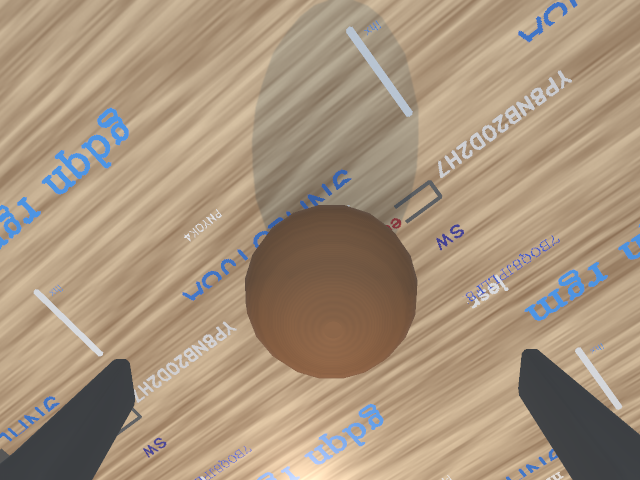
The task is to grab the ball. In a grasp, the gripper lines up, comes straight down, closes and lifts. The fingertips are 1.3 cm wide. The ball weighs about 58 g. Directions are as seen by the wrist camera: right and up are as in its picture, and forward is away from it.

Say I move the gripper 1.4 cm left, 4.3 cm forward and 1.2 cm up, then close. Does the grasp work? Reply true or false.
true
